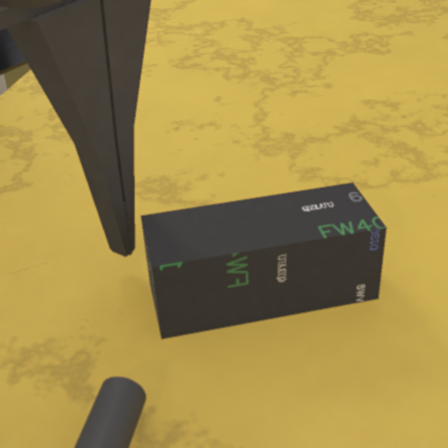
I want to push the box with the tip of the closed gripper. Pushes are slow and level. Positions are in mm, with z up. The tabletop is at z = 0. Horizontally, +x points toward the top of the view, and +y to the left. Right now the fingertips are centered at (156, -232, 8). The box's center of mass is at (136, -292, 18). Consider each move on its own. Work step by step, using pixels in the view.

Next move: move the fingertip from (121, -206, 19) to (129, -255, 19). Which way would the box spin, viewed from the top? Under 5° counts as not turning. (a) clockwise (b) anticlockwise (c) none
Center of mass: (260, 257)
Path: (43, 285) to (169, 268)
The line of the push goes through the center of mass.
That leaves almost no lever to turn it.
Answer: c

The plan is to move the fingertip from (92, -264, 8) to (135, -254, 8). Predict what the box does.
Center of mass: (260, 257)
Path: (189, 355) to (170, 281)
Looking along the push, its line passes 37 mm left of the center of mass.
Pushing on the left turns it clockwise.
Answer: It slides, and turns clockwise by about 30° (seen from above).

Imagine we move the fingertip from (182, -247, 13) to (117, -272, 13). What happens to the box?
Center of mass: (260, 257)
Path: (160, 209) to (212, 299)
Looking along the push, its line passes 25 mm right of the center of mass.
Pushing on the right turns it counterclockwise.
Answer: It slides, and turns counterclockwise by about 40° (seen from above).

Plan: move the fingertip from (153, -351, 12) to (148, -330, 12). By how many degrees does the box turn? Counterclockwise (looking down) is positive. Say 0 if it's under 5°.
Center of mass: (260, 257)
Path: (397, 239) to (350, 248)
Looking along the push, its line passes 4 mm right of the center of mass.
That leaves almost no lever to turn it.
Answer: 0

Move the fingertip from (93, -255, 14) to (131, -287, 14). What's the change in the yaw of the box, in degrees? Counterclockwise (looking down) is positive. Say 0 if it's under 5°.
Center of mass: (260, 257)
Path: (163, 342) to (250, 272)
The line of the push goes through the center of mass.
The fingertip meets that side 53° from head-on, so it slides along it, and the force ends up left of the center of mass.
That turns it clockwise.
Answer: -21

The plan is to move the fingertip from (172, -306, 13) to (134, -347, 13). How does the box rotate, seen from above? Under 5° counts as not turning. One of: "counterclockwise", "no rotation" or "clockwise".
Center of mass: (260, 257)
Path: (288, 216) to (396, 265)
Looking along the push, its line passes 36 mm left of the center of mass.
Pushing on the left turns it clockwise.
Answer: clockwise
